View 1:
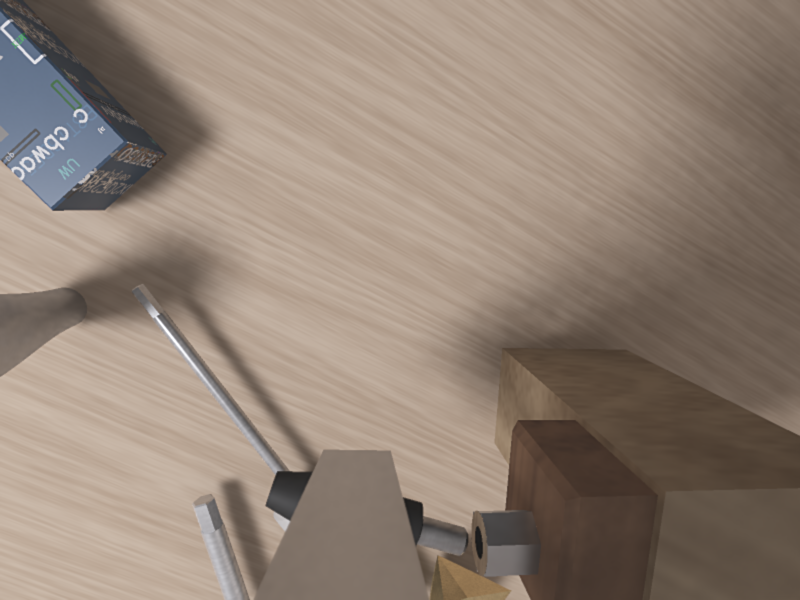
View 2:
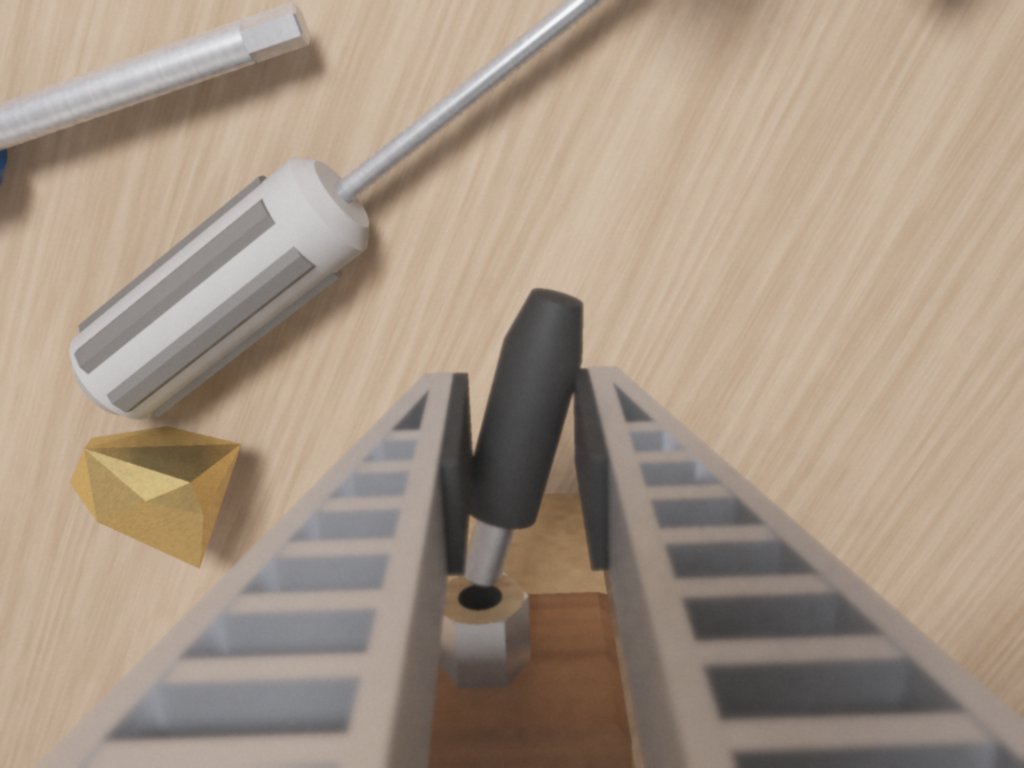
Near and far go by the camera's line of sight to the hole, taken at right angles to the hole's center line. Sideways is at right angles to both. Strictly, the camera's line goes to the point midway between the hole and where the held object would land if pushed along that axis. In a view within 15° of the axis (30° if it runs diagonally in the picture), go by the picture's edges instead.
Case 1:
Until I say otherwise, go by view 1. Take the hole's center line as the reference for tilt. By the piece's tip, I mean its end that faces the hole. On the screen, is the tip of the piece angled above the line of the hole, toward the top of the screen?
No
